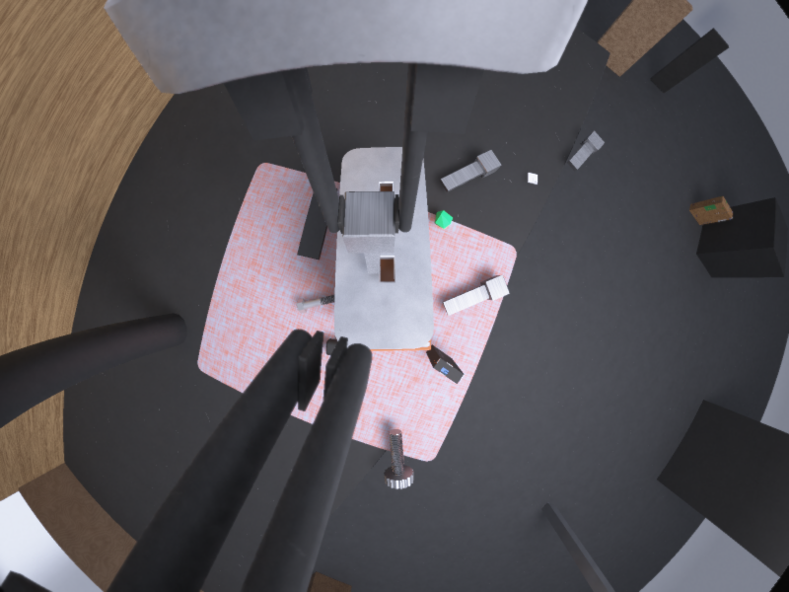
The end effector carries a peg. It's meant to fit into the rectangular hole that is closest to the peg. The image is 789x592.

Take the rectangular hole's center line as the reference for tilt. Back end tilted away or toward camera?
toward
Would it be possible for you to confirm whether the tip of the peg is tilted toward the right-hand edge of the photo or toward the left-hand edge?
It is tilted toward the left-hand edge.
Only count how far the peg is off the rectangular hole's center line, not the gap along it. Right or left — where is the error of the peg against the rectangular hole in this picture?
Left
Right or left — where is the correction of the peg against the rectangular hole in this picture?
Right
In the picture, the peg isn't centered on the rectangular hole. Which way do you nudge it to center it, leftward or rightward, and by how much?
Rightward, 9.8 mm
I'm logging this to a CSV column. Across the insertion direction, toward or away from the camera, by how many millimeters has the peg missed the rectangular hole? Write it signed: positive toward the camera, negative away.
-5.3
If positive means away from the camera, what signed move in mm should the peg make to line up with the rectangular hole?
-5.3 mm
